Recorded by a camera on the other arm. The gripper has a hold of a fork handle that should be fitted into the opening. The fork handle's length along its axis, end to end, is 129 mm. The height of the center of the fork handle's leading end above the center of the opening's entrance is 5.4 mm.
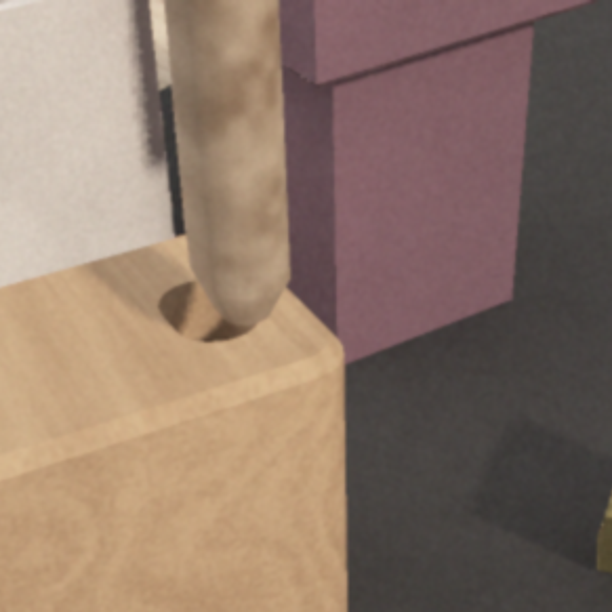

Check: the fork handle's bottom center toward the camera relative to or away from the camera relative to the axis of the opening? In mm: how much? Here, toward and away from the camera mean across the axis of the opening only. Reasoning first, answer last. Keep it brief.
Bottom at (241, 306), opening at (208, 310)
Gap along the axis ≈ 5.4 mm
Pushed straight in, it lands at (245, 354)
Its miss has a component of 47.1 px toward the camera
Scale that way ≈ 5.44 px/mm
Offset = 47.1 / 5.44 = 8.7 mm
=> Toward, 8.7 mm
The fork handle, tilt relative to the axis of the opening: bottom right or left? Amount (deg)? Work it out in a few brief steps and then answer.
Bottom at (241, 306)
20 mm back along its center line: (227, 101)
If it were straight, that would be at (227, 101)
The difference has a component of 0.0 px left
At about 11.79 px/mm, that's 0.0 / 11.79 = 0.0 mm
Its top leans asin(0.0 / 20) = 0° that way
=> 0°
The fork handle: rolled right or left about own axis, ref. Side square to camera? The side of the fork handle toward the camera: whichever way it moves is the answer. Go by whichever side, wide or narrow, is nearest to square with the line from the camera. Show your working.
Across its bottom, its midline runs from (218, 313) to (264, 299)
Square to the camera, that would run from (216, 308) to (266, 304)
So it's rolled about 23° right
=> Right
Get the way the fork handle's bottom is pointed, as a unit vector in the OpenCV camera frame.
[0.06, 0.74, 0.67]
